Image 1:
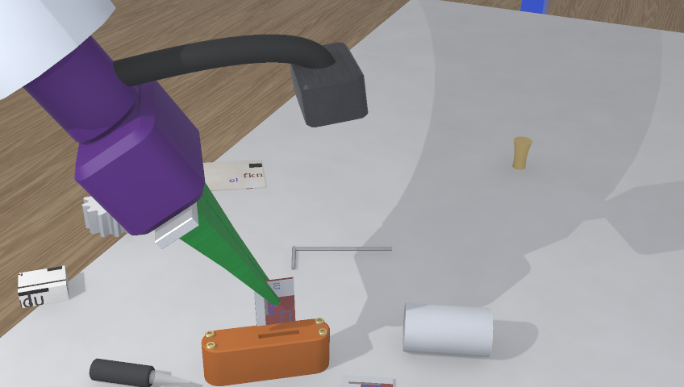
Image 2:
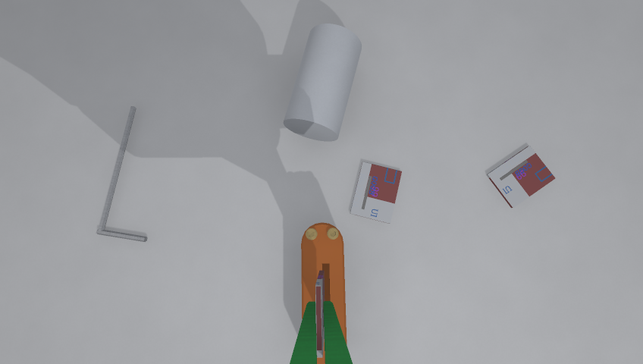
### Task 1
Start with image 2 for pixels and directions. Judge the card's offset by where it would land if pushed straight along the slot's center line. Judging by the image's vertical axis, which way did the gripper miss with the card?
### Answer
Down

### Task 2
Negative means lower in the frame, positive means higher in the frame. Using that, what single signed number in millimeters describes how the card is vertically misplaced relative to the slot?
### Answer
-1 mm

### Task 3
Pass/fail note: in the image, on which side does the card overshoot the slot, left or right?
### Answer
Left

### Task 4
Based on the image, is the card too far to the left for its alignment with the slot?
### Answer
Yes

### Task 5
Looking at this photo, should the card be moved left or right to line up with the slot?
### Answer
It should be moved right.

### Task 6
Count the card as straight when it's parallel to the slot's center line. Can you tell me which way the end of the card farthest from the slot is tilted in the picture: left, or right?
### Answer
Left

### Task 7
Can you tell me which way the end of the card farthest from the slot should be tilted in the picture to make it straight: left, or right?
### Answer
Right
